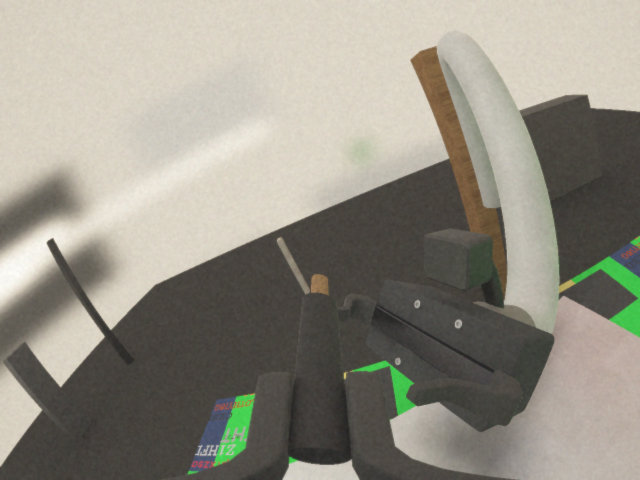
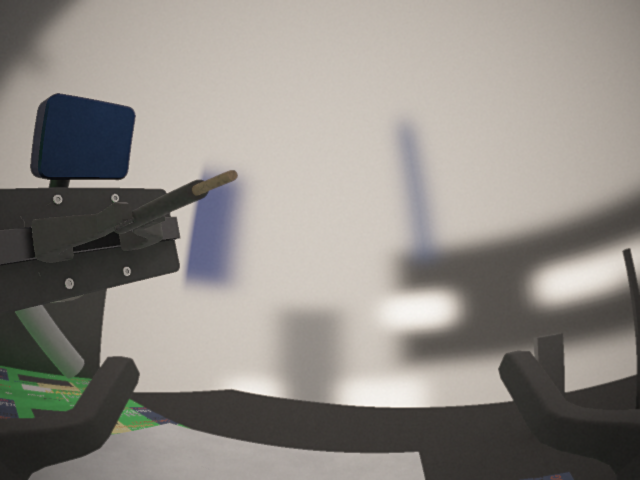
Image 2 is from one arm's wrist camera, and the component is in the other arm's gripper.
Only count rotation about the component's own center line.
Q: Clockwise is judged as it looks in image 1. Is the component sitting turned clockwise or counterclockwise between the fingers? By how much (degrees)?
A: clockwise, 17 degrees
